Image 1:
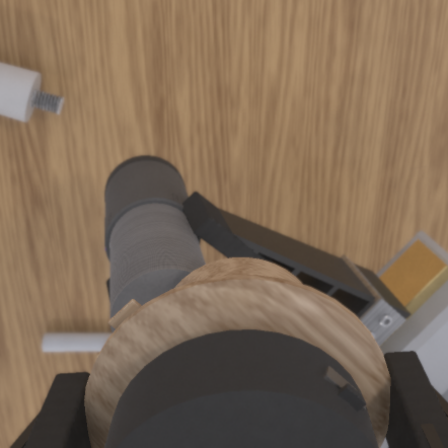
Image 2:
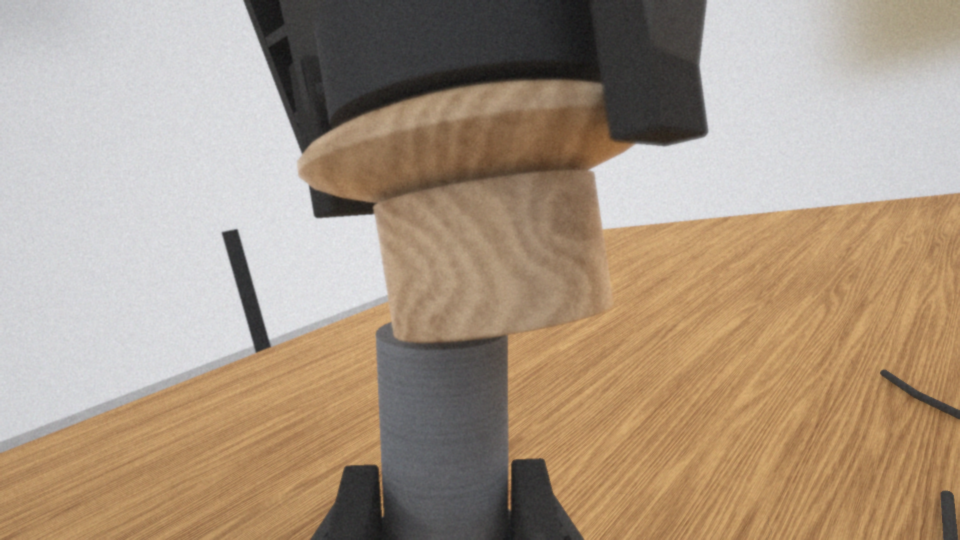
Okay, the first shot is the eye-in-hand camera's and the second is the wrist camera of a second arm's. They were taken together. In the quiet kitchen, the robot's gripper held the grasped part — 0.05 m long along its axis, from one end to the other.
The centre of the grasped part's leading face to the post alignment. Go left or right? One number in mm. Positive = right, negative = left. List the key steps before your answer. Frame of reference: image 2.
Leading end at (503, 318), post at (442, 329)
Gap along the axis ≈ 5.3 mm
Pushed straight on, it lands at (503, 349)
Its miss has a component of 60.5 px right
Scale that way ≈ 5.58 px/mm
Offset = 60.5 / 5.58 = 10.8 mm
Answer: -10.8

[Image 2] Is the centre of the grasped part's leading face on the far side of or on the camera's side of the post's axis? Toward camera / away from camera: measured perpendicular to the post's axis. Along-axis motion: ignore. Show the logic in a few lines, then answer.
Image 2: leading end at (503, 318), post at (442, 329)
Image 1: leading end at (239, 326), post at (165, 316)
Let g be the gap along the axis, d the offset away from image 2's camera, and s the offset to the right in image 2
s ≈ 10.8 mm
In image 2 it looks 1.6 mm out along the axis: 0.96 g + 0.27 d - 0.01 s = 1.6
In image 1 it looks 5.7 mm out along the axis: 0.54 g - 0.67 d - 0.51 s = 5.7
Solving: g = 5.3 mm, d = -12.5 mm
Answer: Camera's side

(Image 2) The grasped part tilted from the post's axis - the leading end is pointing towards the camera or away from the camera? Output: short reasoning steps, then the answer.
If it were straight, the grasped part would be seen about 75° from end-on
It's seen about 83° from end-on
Its rear end leans 83 - 75 = 8° away from the camera, so its leading end points towards the camera
Answer: Towards

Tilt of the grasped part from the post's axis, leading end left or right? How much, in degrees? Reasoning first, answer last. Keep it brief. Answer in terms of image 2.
Leading end at (503, 318)
30 mm back along its center line: (475, 139)
If it were straight, that would be at (502, 134)
The difference has a component of 25.5 px left
At about 6.18 px/mm, that's 25.5 / 6.18 = 4.1 mm
Its rear end leans asin(4.1 / 30) = 8° that way, so its leading end points right
Answer: Right, 8°
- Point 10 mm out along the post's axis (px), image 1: (169, 341)
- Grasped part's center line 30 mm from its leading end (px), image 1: (241, 419)
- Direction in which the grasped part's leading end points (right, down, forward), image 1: [-0.08, -0.33, 0.94]
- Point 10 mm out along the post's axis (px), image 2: (441, 278)
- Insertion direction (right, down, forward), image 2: [0.01, 0.99, 0.17]
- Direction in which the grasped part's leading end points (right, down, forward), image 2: [0.15, 0.99, 0.04]
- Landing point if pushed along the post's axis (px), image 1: (235, 314)
